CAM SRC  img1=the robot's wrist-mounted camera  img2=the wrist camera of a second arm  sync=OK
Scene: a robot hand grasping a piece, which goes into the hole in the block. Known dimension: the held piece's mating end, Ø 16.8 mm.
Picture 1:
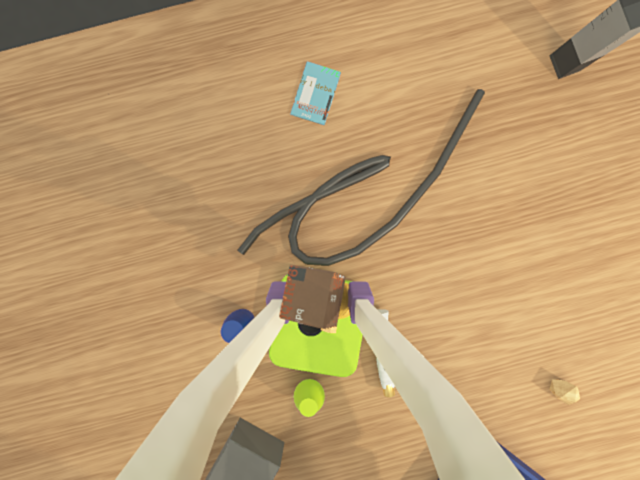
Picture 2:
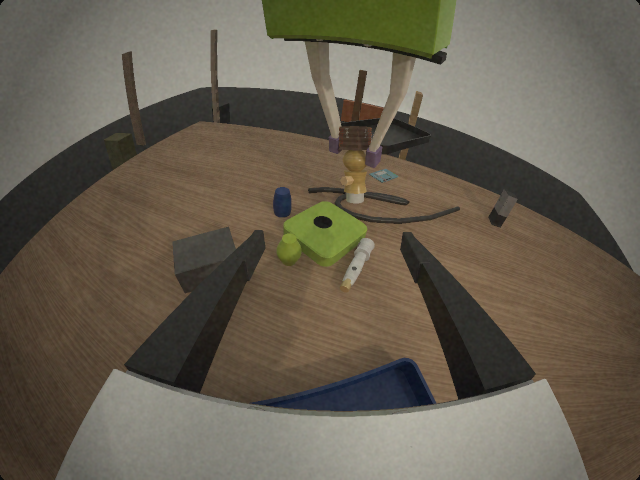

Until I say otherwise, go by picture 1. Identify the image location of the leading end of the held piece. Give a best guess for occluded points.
(342, 300)
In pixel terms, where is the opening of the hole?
(311, 323)
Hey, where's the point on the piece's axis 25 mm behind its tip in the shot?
(332, 299)
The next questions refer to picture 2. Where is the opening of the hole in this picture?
(322, 222)
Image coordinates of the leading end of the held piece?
(355, 201)
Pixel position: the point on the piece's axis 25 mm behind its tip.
(355, 175)
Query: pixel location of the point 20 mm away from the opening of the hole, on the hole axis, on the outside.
(325, 205)
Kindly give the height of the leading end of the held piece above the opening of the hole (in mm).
24.6
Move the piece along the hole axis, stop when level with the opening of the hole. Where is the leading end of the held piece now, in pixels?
(350, 220)
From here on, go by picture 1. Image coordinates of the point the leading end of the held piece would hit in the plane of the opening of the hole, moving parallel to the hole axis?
(340, 293)
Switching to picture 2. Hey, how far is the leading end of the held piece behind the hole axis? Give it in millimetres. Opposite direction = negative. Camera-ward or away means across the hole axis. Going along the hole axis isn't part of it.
10.3
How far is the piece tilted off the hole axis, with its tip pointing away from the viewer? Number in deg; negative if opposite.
-18
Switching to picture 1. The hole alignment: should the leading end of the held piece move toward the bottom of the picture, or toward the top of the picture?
down
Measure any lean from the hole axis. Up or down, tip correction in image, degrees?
Up 12°
